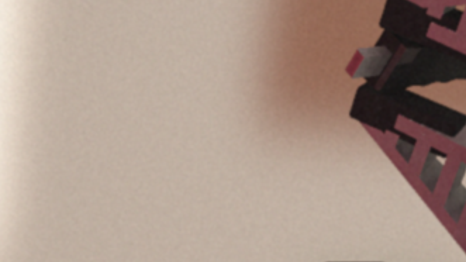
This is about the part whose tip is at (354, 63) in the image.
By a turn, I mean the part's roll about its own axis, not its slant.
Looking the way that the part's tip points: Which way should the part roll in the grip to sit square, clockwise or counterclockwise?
Clockwise
